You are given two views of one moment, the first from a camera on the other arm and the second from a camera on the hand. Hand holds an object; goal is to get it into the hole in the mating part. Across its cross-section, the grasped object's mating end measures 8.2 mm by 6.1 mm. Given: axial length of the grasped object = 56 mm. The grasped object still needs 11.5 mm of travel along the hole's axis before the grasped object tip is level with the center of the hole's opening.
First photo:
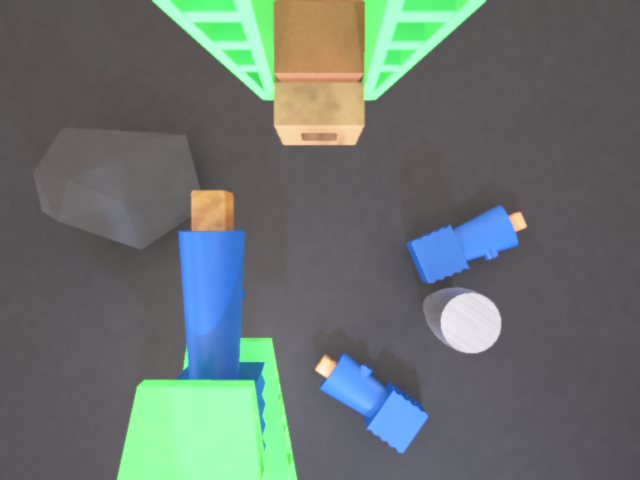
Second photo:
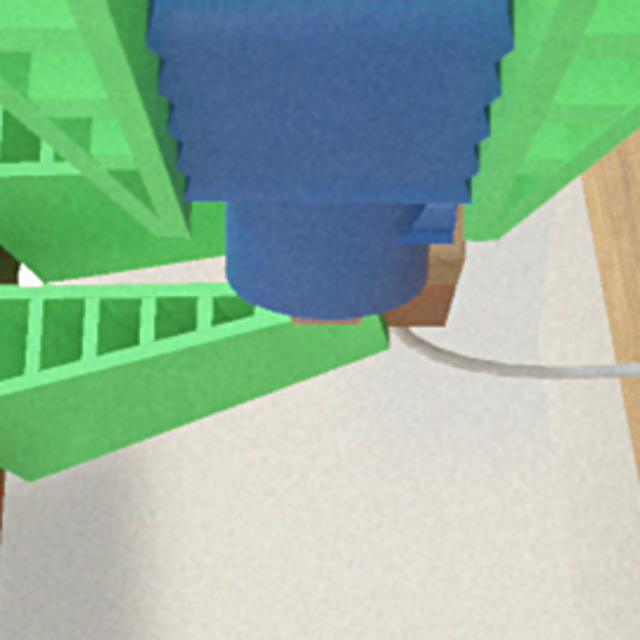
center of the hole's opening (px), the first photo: (319, 137)
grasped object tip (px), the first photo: (213, 192)
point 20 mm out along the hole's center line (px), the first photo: (319, 236)
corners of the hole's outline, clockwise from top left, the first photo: (300, 132), (337, 132), (336, 141), (302, 141)
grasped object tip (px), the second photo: (326, 300)
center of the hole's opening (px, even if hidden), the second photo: (393, 195)
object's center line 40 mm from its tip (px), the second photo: (329, 73)
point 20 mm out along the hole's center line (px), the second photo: (406, 98)
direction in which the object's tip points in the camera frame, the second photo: [0.01, 0.17, 0.98]
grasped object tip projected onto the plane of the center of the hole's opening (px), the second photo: (325, 339)
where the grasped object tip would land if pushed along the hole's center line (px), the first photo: (212, 128)
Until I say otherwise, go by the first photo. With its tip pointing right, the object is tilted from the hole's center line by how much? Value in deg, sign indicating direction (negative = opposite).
-0.2
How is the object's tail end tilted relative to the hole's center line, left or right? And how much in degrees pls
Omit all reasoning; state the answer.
right, 0.2 deg
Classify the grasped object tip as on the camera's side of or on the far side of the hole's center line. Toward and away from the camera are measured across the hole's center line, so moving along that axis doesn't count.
camera's side
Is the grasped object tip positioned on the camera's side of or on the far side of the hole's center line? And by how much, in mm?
camera's side, 6.0 mm
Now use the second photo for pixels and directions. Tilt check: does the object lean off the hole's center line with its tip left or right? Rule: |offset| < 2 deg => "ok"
ok
